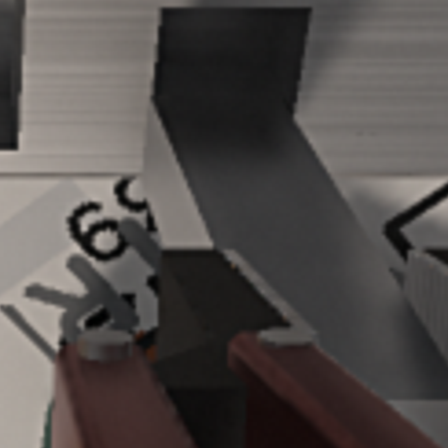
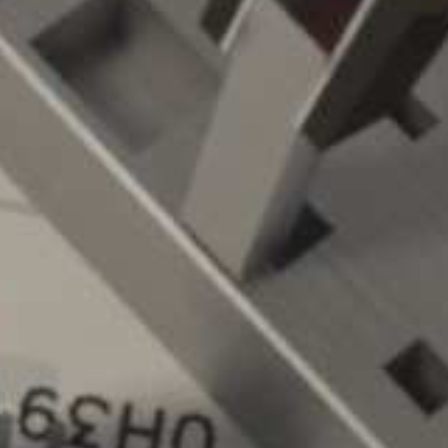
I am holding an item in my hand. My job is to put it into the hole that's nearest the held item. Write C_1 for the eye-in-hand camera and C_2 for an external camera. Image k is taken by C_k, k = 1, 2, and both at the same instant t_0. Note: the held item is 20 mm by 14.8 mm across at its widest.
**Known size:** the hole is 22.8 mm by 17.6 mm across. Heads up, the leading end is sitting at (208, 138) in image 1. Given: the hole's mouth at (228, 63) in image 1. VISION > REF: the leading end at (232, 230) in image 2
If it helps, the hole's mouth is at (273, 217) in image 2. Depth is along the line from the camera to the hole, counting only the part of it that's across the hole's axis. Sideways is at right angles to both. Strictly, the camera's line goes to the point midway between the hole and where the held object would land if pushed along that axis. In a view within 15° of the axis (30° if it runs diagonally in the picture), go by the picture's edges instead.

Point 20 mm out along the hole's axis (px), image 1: (254, 118)
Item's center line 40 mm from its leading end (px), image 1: (267, 260)
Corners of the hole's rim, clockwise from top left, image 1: (160, 8), (311, 8), (294, 115), (149, 115)
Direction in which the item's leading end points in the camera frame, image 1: [-0.02, -0.53, 0.85]
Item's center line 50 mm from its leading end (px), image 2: (281, 103)
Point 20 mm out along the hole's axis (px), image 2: (290, 170)
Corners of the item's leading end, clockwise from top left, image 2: (179, 216), (228, 181), (285, 243), (237, 279)
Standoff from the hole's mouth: 3 mm
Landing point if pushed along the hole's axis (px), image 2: (230, 237)
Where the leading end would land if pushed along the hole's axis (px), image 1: (205, 129)

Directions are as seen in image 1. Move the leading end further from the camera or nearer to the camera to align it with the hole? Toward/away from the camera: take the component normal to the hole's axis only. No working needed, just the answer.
Nearer

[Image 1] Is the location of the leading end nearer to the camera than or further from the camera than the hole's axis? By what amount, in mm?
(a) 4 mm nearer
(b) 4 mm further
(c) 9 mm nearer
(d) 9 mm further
d

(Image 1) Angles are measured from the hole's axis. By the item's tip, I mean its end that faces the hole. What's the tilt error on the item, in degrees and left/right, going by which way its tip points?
1.9° left

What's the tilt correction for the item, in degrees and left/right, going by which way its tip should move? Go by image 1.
1.9° right

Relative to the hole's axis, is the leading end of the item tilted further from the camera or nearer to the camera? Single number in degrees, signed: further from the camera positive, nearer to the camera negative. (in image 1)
1.3

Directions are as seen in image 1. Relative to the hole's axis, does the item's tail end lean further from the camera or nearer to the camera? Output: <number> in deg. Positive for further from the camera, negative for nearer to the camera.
-1.3

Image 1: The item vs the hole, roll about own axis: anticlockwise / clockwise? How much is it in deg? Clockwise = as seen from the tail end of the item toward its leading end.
0.0 deg

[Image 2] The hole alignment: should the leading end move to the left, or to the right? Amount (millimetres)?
Right, 8 mm

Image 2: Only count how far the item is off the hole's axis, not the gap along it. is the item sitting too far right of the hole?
no
